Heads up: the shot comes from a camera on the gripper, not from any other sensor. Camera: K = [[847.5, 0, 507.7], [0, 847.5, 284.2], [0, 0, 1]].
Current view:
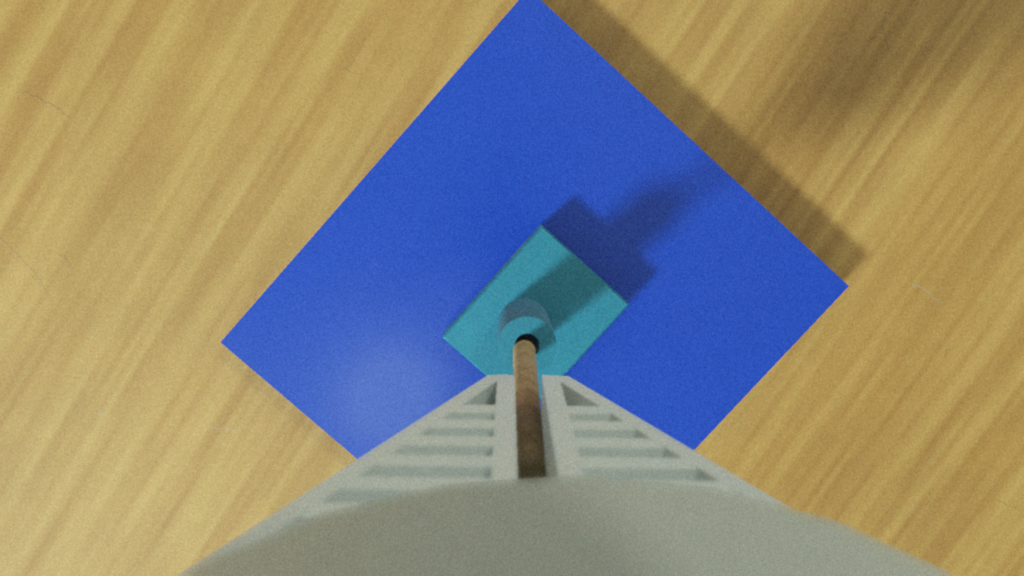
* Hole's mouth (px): (527, 346)
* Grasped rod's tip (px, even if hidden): (524, 349)
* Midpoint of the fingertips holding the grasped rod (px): (527, 416)
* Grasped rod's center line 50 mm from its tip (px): (529, 447)
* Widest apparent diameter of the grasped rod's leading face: 17 px
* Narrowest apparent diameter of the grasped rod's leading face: 16 px
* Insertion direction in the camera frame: [-0.01, -0.11, 0.99]
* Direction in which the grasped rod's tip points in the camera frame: [0.00, -0.24, 0.97]
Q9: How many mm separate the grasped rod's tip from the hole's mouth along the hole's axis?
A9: Unclear when looking along the axis: about 0 to 12 mm. A look from the side would settle it.
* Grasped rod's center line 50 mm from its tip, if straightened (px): (531, 408)
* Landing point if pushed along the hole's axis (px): (524, 349)
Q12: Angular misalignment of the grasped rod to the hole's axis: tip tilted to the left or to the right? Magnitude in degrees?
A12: Right, 0.5 deg
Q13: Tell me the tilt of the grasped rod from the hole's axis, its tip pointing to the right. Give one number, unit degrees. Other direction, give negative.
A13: 0.5
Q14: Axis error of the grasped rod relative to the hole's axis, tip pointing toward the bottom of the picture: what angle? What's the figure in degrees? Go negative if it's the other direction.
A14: -7.4
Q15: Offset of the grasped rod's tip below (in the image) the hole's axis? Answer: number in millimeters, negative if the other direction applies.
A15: 0.8
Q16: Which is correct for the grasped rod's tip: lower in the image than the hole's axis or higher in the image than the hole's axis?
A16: Lower
